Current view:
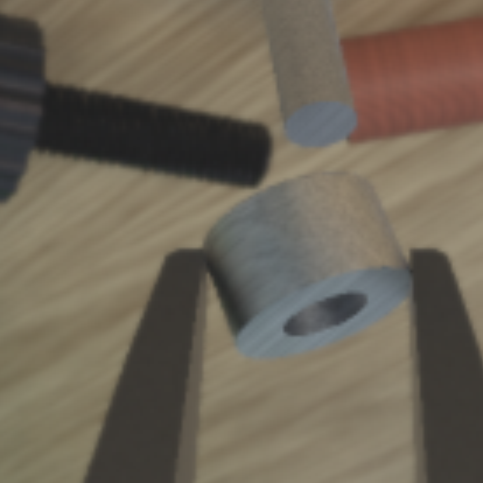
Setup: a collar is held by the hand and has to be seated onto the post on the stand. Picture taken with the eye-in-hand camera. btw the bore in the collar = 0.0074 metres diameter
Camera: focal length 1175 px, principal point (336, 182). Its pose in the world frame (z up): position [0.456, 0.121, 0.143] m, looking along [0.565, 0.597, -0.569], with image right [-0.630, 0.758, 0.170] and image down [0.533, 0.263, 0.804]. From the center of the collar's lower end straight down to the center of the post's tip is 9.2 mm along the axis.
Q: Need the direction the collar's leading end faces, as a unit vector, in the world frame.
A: [0.01, -0.24, -0.97]
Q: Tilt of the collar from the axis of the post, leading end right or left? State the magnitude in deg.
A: left, 10.3°
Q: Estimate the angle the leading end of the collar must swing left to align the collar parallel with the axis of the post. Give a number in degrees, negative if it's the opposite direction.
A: -10.3
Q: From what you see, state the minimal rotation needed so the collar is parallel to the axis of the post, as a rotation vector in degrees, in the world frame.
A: [14, 1, 0]
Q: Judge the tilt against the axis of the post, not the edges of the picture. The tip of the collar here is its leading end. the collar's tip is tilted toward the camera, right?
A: yes
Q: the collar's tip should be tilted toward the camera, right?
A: no
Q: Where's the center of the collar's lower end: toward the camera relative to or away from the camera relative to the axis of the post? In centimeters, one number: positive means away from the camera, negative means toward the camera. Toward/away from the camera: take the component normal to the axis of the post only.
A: 0.00
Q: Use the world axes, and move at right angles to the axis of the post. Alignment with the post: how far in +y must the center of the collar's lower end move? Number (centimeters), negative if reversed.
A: +0.30
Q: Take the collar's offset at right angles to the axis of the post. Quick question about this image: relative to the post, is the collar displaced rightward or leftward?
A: It's displaced leftward.
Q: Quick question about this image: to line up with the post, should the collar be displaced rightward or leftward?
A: It should be displaced rightward.
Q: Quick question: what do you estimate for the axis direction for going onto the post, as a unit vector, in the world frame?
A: [0.00, 0.00, -1.00]
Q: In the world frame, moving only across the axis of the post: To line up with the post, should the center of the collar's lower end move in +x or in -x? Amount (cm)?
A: -x, 0.31 cm
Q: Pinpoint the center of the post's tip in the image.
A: (321, 125)
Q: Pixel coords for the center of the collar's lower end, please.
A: (288, 220)
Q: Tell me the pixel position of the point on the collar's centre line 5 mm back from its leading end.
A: (308, 271)
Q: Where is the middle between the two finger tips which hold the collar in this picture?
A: (307, 262)
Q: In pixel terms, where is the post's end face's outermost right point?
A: (357, 118)
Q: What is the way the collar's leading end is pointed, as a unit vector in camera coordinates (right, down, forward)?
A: [-0.35, -0.84, 0.42]
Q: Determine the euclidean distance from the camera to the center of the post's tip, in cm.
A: 10.5 cm
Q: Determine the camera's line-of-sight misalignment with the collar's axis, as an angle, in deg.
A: 66.2°
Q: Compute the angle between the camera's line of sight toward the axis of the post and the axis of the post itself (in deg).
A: 52.4°
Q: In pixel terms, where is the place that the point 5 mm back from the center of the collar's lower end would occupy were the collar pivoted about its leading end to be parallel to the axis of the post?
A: (297, 270)
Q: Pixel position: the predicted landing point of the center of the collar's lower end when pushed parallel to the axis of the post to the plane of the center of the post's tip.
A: (273, 134)
